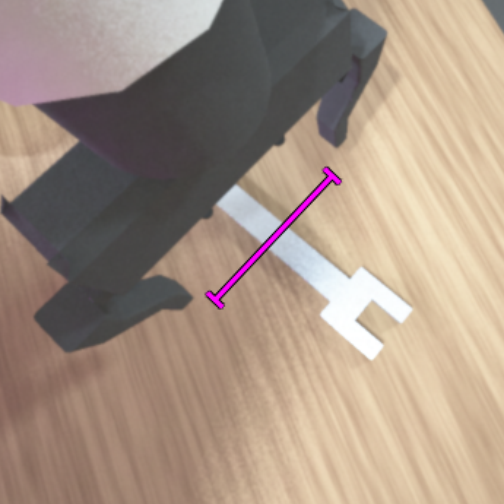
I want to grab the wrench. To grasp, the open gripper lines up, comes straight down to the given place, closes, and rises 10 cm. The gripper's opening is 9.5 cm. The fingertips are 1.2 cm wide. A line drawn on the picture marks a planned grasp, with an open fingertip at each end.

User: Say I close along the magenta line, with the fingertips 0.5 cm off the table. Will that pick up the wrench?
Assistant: Yes
